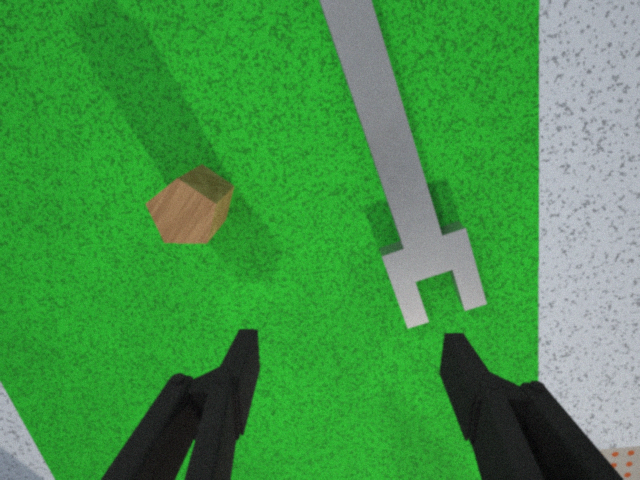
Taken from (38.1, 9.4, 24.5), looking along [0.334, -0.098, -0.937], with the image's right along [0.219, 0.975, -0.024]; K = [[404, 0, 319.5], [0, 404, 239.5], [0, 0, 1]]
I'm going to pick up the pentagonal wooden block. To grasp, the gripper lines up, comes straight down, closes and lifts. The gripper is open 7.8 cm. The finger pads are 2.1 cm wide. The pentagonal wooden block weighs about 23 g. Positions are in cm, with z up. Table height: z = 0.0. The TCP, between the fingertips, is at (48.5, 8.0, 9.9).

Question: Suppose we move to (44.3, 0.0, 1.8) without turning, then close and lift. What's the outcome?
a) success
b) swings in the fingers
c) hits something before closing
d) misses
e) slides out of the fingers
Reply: a

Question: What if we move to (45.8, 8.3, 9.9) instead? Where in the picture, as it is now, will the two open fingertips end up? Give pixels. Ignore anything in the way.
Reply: (248, 292) and (441, 295)

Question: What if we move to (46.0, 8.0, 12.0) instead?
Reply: (230, 328) and (448, 332)

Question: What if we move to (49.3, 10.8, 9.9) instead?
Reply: (325, 353) and (508, 356)

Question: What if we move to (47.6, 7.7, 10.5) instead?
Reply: (243, 340) and (435, 344)

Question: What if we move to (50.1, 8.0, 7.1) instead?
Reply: (276, 342) and (430, 344)

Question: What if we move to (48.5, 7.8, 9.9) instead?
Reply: (255, 350) and (437, 354)

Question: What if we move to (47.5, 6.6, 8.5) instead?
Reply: (229, 318) and (400, 321)

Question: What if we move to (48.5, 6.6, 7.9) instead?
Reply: (237, 330) and (401, 333)
